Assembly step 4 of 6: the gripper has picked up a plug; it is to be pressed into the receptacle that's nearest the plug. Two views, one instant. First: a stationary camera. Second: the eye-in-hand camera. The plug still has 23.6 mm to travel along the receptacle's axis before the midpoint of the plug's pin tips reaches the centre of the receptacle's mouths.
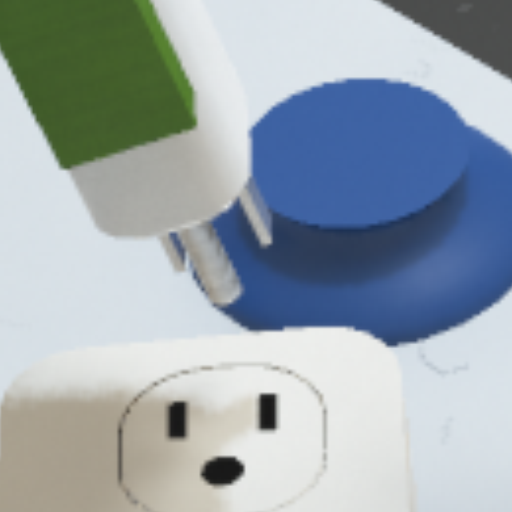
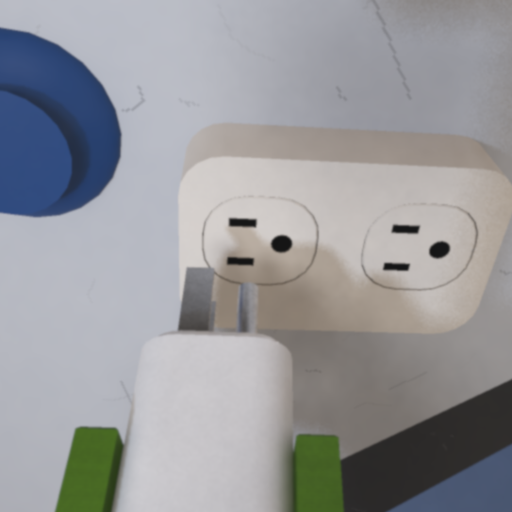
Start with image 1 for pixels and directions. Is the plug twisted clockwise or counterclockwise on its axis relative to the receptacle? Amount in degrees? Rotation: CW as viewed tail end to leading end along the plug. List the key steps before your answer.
Across its leading end, its midline runs from [177, 284] to [274, 253]
Matched to the receptacle, that would run from [177, 283] to [274, 255]
So it's rolled about 2° counterclockwise
Answer: 2 degrees counterclockwise
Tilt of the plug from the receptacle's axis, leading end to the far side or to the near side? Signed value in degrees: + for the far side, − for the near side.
-4
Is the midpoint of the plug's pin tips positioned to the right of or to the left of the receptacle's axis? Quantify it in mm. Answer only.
4.1 mm right
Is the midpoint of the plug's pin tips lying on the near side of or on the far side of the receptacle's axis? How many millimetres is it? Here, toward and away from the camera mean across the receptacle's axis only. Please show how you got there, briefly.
Image 1: leading end at [225, 269], receptacle at [222, 441]
Image 2: leading end at [223, 286], receptacle at [260, 243]
Let g be the gap along the axis, d the offset away from image 1's camera, and s the offset to the right in image 1
s ≈ 4.1 mm
In image 1 it looks 23.5 mm out along the axis: 0.73 g + 0.69 d = 23.5
In image 2 it looks -9.2 mm across the axis (right is positive): -1.0 d + 0.02 s = -9.2
Solving: g = 23.4 mm, d = 9.3 mm
Answer: 9.3 mm to the far side
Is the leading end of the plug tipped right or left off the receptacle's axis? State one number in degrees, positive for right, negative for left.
14
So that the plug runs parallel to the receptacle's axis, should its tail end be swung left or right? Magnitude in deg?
14 degrees right
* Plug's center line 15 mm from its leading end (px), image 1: [186, 189]
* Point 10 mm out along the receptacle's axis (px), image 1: [214, 389]
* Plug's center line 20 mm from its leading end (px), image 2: [217, 360]
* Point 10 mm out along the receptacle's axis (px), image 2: [261, 264]
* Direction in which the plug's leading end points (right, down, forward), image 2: [0.02, -0.75, 0.66]
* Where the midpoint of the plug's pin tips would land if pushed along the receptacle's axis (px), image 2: [225, 232]
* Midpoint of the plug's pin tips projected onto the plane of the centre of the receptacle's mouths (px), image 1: [244, 392]
